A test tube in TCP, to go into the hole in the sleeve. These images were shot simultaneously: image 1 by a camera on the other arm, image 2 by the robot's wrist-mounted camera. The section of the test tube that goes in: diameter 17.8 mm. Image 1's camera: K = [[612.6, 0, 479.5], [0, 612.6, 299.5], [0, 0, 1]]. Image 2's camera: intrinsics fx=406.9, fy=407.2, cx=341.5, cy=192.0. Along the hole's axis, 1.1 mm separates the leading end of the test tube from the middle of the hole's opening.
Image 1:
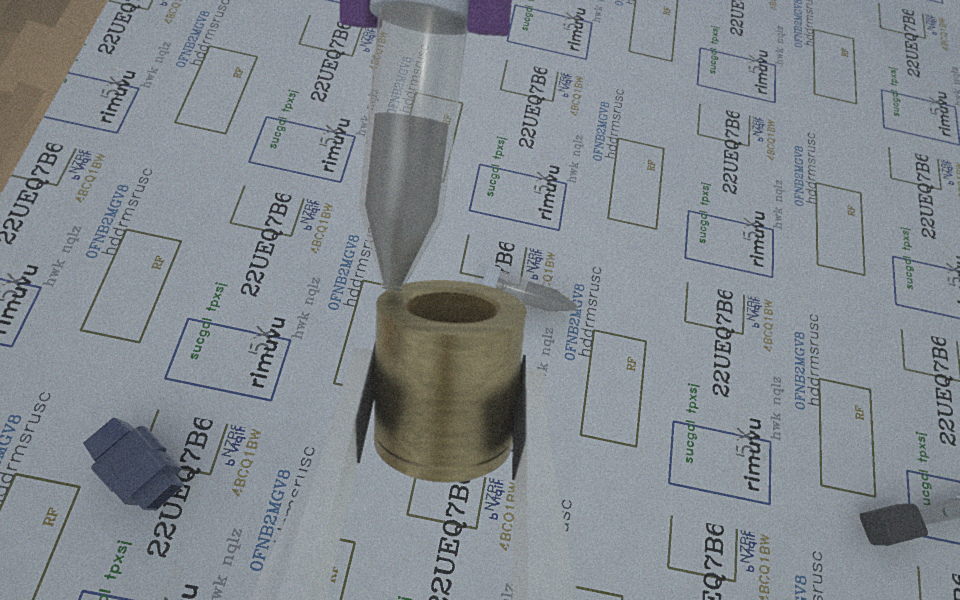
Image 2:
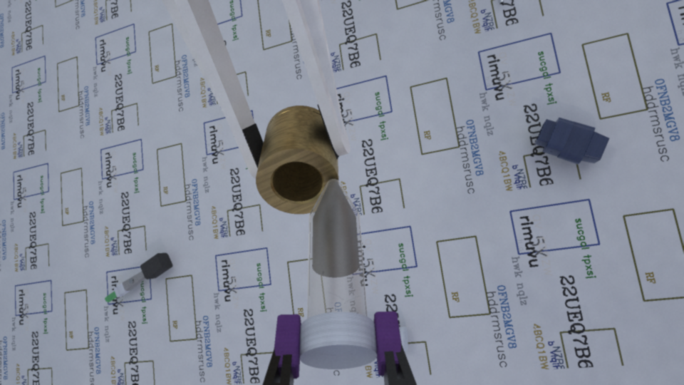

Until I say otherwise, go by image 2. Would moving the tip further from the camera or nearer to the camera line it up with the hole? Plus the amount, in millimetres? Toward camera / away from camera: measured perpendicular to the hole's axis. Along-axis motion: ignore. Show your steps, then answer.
Image 2: tip at (333, 182), hole at (297, 183)
Image 1: tip at (392, 288), hole at (451, 304)
Let g be the gap along the axis, d the offset away from image 2's camera, and s the offset to the right in image 2
s ≈ 13.5 mm
In image 2 it looks -1.5 mm out along the axis: 0.62 g + 0.78 d - 0.06 s = -1.5
In image 1 it looks 2.6 mm out along the axis: 0.93 g + 0.32 d + 0.16 s = 2.6
Solving: g = 1.1 mm, d = -1.7 mm
Answer: further, 1.7 mm
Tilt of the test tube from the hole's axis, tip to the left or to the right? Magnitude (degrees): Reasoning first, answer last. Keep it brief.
Tip at (333, 182)
50 mm back along its center line: (337, 310)
If it were straight, that would be at (335, 292)
The difference has a component of 3.4 px to the right
At about 3.46 px/mm, that's 3.4 / 3.46 = 1.0 mm
Its back end leans asin(1.0 / 50) = 1° that way, so its tip points to the left
Answer: left, 1 degree
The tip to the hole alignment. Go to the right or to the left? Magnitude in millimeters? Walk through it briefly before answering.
Tip at (333, 182), hole at (297, 183)
Gap along the axis ≈ 1.1 mm
Pushed straight in, it lands at (333, 180)
Its miss has a component of 35.8 px to the right
Scale that way ≈ 2.66 px/mm
Offset = 35.8 / 2.66 = 13.5 mm
Answer: left, 13.5 mm
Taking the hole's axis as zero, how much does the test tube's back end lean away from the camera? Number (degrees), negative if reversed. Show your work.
If it were straight, the test tube would be seen about 38° from end-on
It's seen about 50° from end-on
Its back end leans 50 - 38 = 12° further from the camera, so its tip points nearer to the camera
Answer: 12
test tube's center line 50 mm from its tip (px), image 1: (420, 44)
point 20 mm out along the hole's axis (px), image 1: (457, 210)
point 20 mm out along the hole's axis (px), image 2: (294, 220)
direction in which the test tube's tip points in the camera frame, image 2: [-0.03, -0.78, 0.63]
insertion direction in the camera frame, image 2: [-0.03, -0.63, 0.77]
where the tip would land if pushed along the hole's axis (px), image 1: (391, 293)
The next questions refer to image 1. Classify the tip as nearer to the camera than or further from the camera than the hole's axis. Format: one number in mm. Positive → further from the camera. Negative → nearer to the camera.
4.8
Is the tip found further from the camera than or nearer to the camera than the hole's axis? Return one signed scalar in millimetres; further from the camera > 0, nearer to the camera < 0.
4.8
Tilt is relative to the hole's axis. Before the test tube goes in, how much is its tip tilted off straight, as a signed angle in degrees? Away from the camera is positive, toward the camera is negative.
-11°
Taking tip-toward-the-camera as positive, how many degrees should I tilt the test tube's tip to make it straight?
-11 degrees
